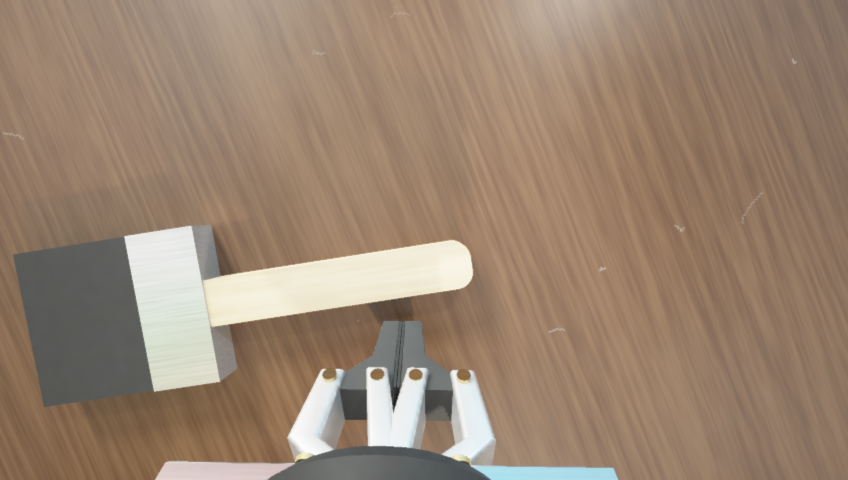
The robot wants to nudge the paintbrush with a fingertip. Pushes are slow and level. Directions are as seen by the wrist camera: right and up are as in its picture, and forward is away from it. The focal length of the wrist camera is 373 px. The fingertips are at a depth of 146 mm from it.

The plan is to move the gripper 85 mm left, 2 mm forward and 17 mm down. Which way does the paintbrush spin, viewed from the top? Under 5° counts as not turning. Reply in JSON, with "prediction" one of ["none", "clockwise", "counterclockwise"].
{"prediction": "clockwise"}

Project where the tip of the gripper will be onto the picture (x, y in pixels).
[189, 378]

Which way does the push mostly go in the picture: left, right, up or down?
left

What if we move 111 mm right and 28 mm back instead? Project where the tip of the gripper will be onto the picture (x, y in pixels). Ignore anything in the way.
[748, 358]
